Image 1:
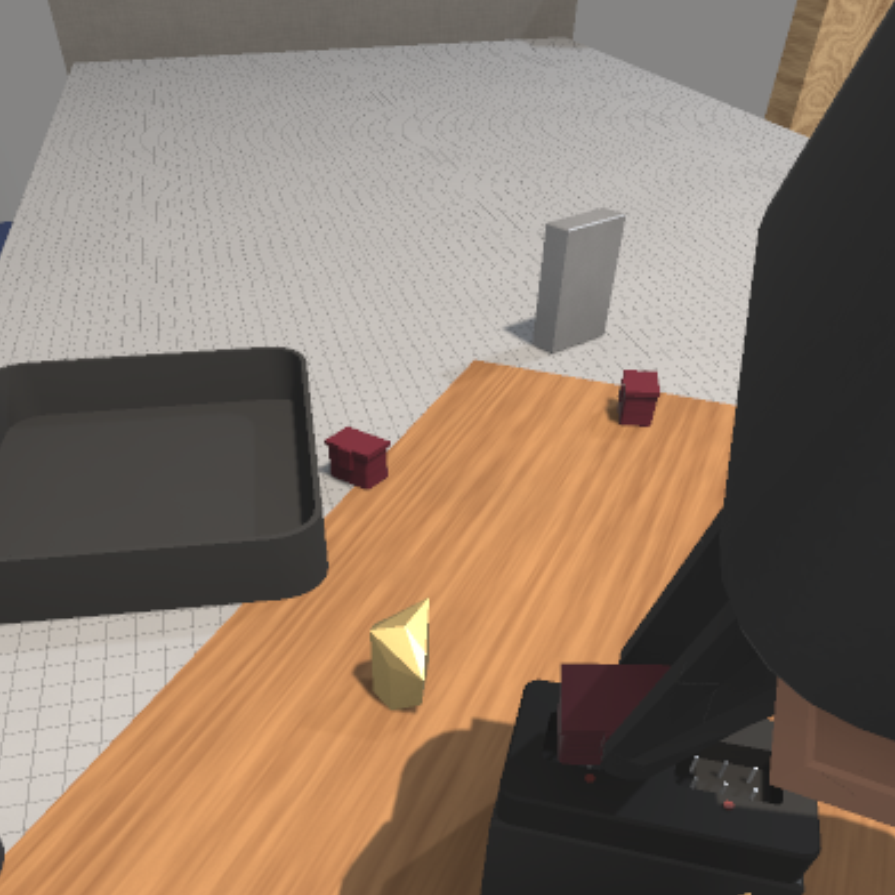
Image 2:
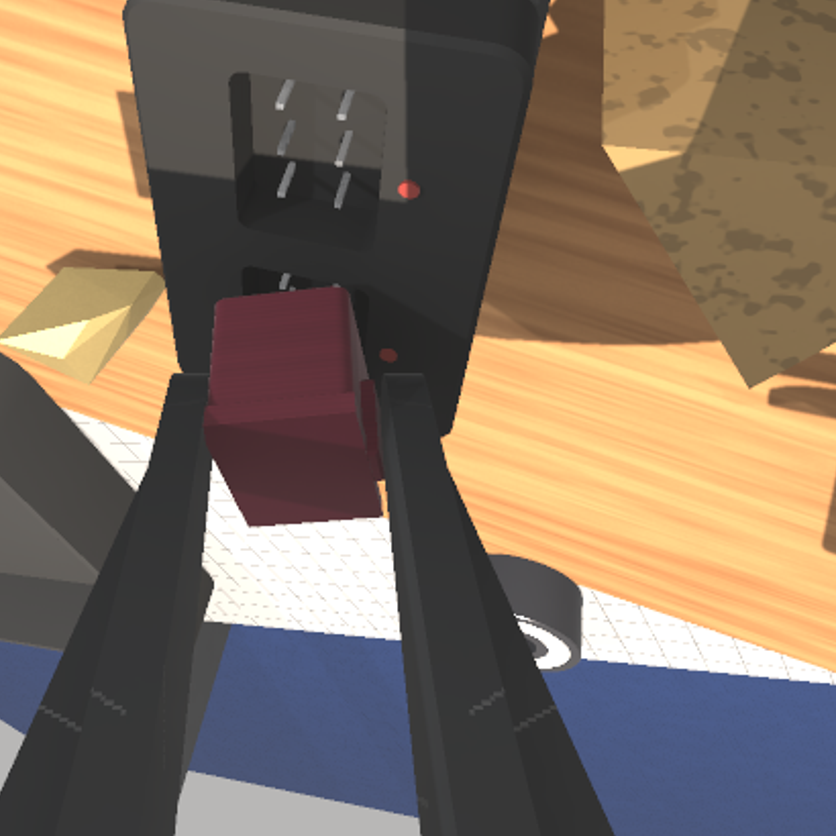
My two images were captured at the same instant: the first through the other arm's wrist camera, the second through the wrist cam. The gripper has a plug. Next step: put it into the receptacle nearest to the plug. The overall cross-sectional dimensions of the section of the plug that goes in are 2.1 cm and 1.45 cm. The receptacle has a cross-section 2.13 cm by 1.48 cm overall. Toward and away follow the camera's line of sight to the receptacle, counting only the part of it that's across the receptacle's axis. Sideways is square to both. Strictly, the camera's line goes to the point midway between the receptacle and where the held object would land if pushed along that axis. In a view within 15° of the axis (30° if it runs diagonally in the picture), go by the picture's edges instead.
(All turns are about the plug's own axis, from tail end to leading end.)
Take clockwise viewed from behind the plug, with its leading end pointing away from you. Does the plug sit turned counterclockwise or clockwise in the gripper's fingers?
Counterclockwise

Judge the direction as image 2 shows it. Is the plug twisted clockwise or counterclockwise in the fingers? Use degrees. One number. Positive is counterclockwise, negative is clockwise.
10

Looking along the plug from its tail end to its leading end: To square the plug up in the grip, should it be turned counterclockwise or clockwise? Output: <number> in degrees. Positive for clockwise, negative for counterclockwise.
10
